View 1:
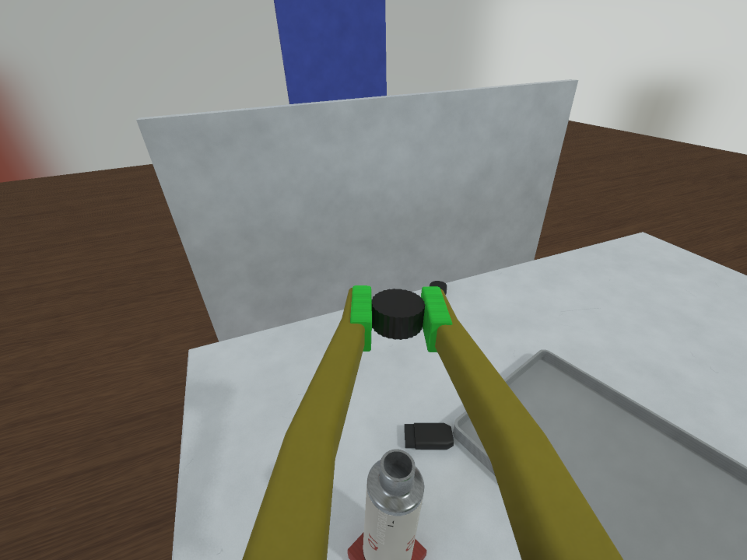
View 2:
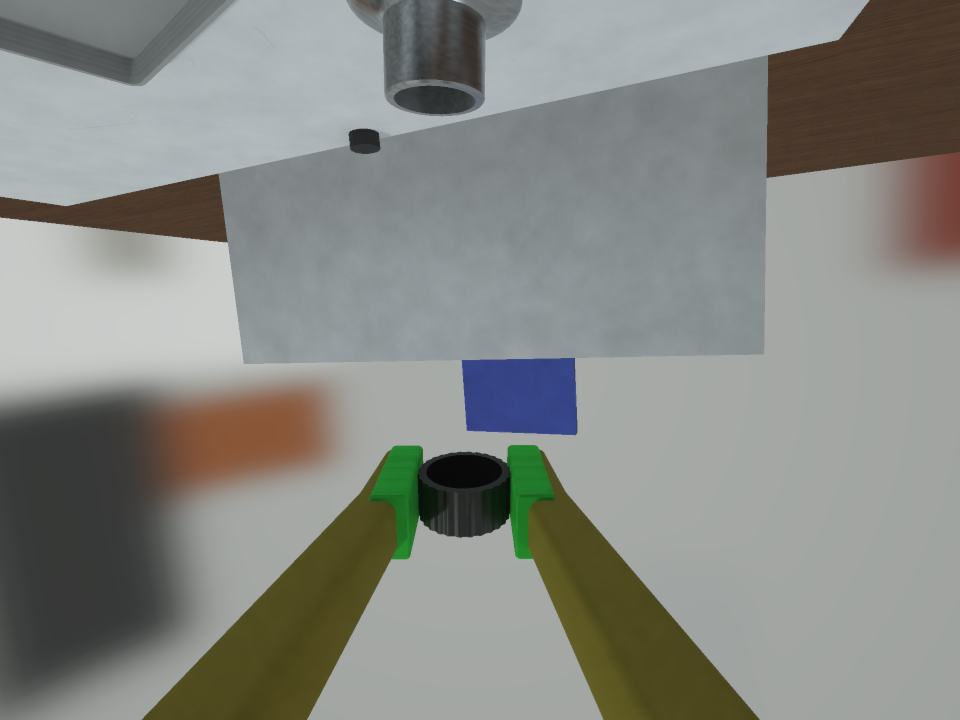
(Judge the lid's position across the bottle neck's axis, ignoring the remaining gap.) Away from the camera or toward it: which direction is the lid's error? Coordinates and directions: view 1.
Away from the camera.

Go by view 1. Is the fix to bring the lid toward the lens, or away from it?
Toward the lens, 14 mm.

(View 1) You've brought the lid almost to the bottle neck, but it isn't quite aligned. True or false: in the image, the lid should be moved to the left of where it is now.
False

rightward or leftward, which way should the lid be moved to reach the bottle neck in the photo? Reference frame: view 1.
rightward

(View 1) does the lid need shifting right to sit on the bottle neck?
yes
